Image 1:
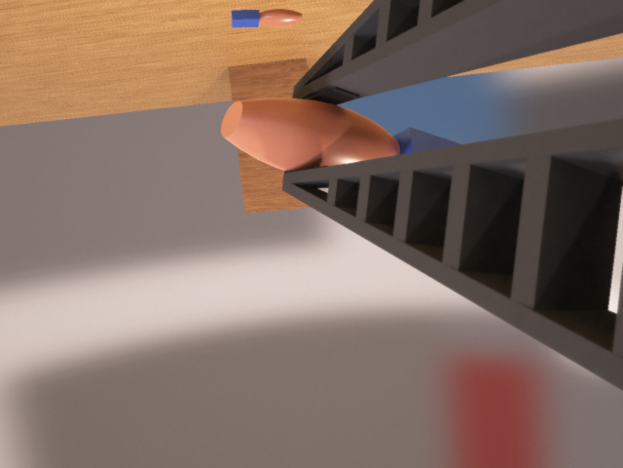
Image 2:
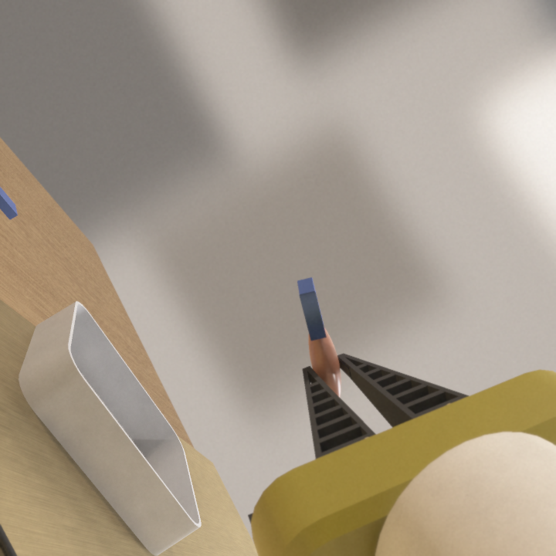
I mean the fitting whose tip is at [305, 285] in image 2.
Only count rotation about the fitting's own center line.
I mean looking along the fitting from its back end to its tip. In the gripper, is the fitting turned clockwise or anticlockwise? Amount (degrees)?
anticlockwise, 15.9°
